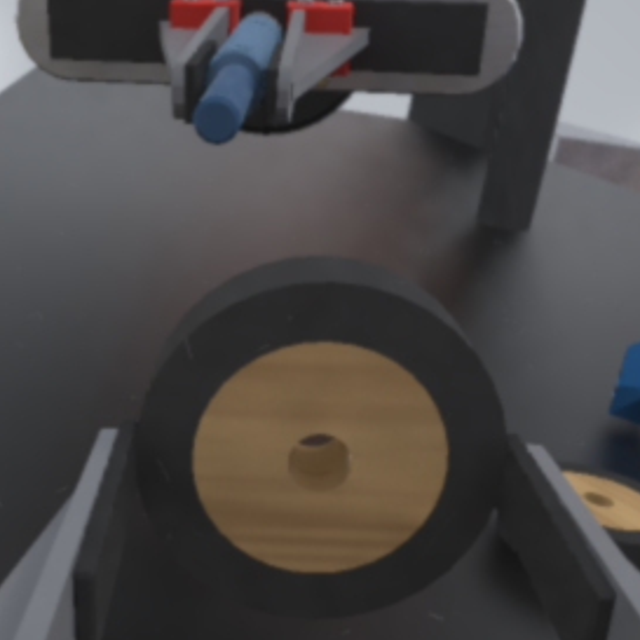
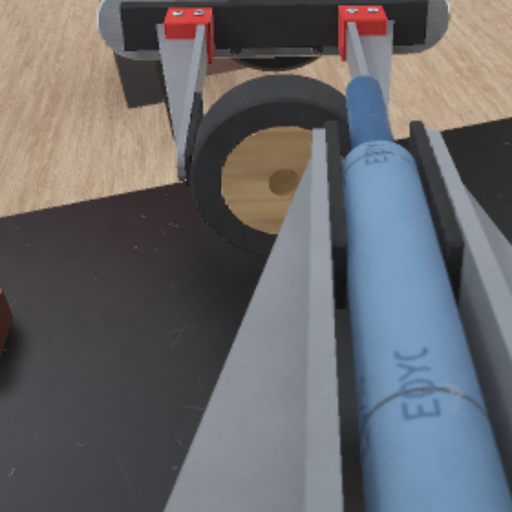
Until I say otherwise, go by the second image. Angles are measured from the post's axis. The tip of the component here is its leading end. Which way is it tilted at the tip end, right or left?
right

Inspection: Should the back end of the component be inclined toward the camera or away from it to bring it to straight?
The back end should be inclined 5° away from the camera.

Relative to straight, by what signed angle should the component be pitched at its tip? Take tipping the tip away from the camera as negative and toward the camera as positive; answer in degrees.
+5°

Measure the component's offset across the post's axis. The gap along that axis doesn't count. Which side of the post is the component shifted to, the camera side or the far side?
The far side, 35.7 mm.

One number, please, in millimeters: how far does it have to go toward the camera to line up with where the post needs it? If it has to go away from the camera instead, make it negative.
+35.7 mm

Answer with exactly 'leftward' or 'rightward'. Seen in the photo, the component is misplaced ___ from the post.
leftward

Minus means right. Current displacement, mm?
18.6 mm

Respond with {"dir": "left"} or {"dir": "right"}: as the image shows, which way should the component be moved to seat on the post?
{"dir": "right"}
